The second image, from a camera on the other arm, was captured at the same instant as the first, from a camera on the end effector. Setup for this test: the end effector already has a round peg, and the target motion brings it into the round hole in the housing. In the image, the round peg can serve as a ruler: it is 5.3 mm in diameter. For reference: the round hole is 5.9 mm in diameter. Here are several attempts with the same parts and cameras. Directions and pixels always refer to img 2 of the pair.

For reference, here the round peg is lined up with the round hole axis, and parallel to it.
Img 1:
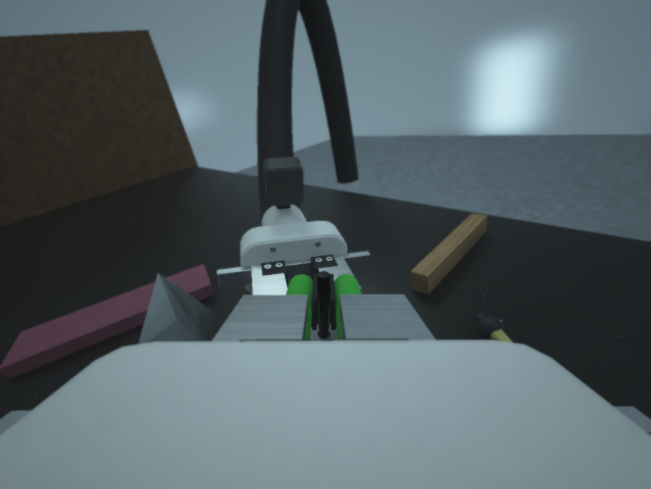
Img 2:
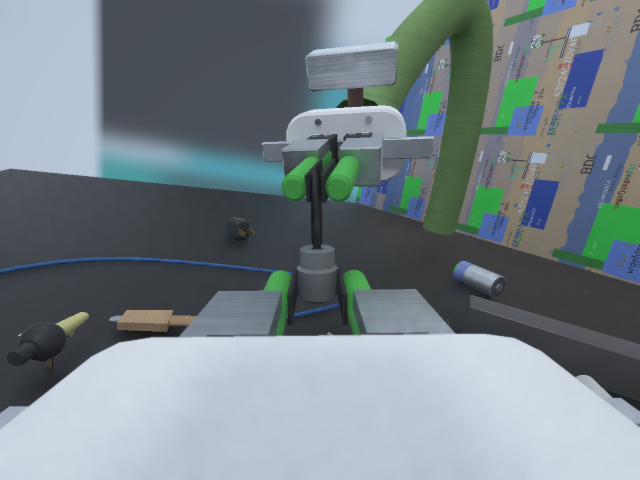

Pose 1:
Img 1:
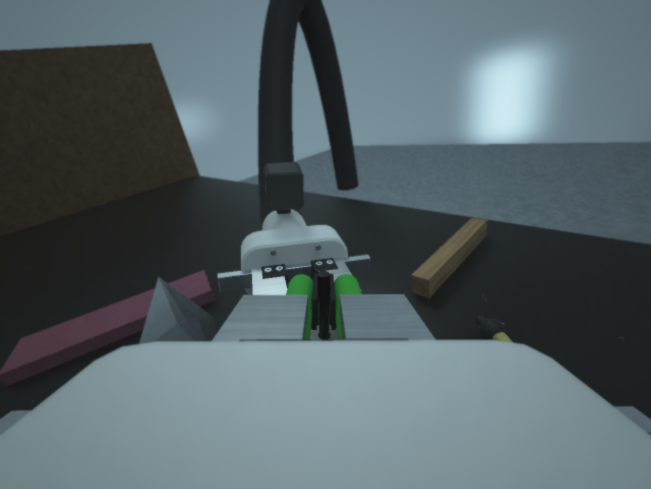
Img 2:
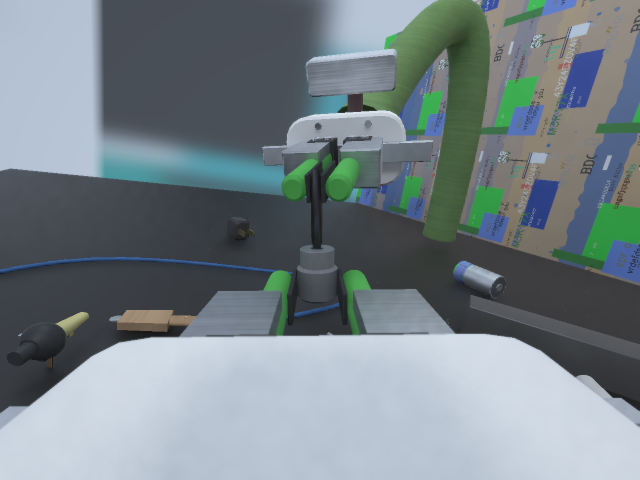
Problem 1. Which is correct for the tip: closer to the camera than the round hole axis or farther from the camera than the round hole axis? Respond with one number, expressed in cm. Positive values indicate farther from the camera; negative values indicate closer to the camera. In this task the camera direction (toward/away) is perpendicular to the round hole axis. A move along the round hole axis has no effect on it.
0.0
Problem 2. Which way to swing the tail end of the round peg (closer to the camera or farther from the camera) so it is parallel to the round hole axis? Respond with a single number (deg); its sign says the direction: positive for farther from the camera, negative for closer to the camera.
0
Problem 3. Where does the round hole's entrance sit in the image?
(317, 248)

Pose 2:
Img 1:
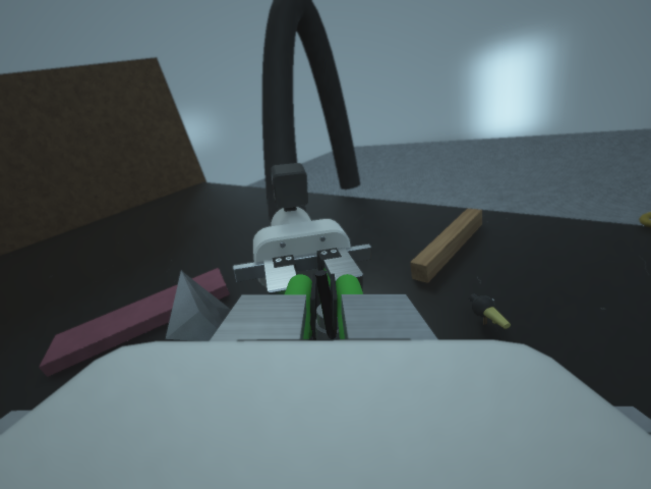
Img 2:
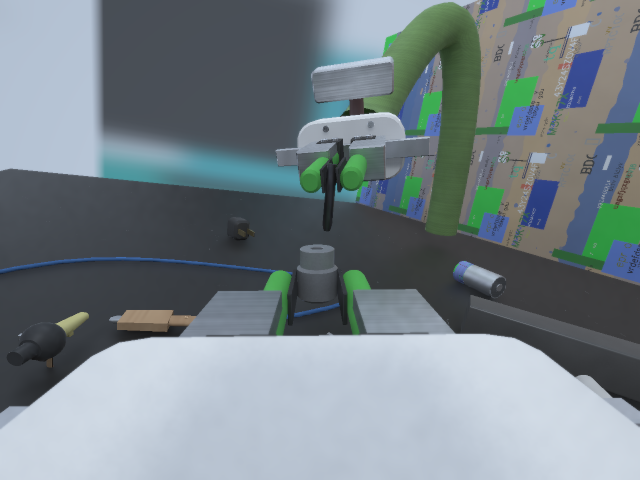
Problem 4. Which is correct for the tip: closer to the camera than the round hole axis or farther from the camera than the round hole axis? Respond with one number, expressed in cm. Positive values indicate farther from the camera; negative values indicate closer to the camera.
2.6
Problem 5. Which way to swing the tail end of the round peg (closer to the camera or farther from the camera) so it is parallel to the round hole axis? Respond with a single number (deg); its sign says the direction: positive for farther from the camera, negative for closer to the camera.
5
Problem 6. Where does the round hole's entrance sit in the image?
(317, 248)

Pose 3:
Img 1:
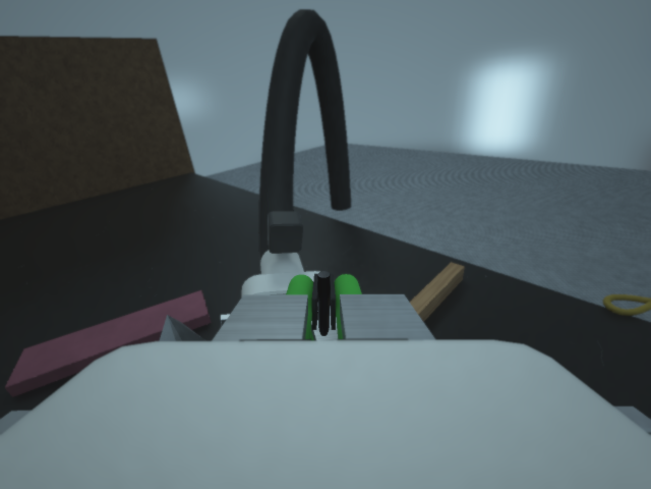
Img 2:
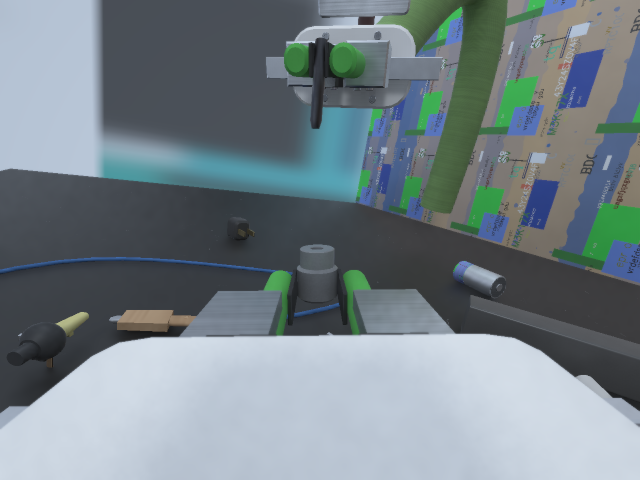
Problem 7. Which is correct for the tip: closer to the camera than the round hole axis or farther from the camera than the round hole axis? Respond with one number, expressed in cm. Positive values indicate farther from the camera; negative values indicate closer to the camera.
0.6
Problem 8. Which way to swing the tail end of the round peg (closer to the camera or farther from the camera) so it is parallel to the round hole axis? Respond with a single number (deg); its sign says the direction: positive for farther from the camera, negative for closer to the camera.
1
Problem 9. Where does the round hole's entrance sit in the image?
(317, 248)
